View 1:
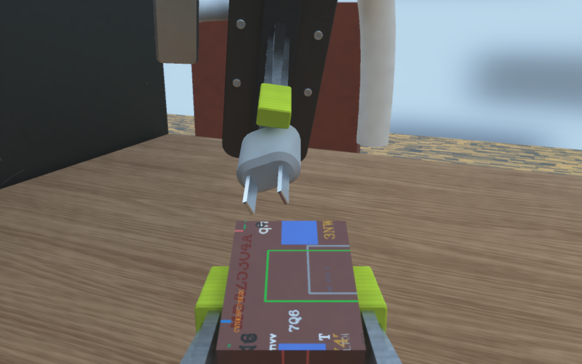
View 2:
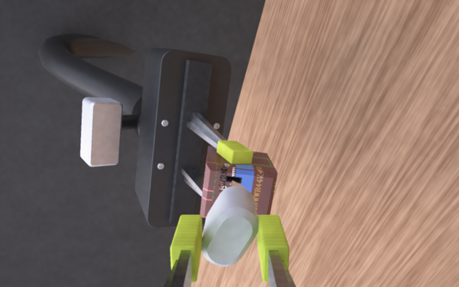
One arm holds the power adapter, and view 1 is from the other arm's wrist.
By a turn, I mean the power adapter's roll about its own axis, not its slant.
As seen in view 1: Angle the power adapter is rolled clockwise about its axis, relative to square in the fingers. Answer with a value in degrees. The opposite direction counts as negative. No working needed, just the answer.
-30
